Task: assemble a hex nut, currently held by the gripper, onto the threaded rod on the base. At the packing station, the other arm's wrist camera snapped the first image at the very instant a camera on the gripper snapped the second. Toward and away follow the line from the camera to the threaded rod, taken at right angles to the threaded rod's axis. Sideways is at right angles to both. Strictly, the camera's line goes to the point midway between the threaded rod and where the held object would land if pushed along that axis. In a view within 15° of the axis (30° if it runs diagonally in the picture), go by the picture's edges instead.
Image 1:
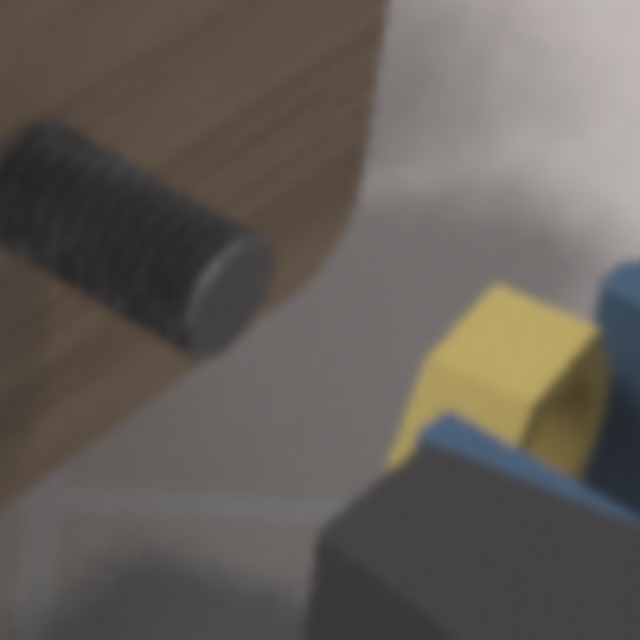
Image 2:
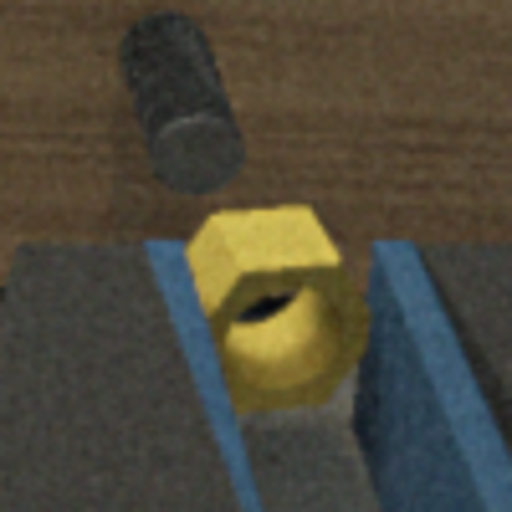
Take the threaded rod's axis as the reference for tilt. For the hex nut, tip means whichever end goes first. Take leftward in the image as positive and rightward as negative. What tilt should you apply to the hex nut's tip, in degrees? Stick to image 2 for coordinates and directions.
-7.3°
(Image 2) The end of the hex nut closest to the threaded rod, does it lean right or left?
It leans left.
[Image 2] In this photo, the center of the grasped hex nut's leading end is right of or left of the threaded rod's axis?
right
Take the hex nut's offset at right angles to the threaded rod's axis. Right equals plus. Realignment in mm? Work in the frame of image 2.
-0.7 mm
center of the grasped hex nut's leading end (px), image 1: (447, 408)
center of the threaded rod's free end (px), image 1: (233, 300)
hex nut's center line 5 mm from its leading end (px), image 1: (550, 453)
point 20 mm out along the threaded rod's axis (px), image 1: (607, 516)
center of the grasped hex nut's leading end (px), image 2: (251, 277)
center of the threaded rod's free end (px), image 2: (199, 158)
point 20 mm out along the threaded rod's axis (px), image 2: (275, 391)
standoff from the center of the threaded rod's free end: 11.0 mm
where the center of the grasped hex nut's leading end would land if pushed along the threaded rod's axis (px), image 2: (211, 158)
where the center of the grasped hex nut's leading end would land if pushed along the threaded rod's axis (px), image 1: (244, 291)
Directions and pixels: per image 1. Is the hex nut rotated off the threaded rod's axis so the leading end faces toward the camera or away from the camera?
toward
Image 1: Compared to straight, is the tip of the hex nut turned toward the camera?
Yes
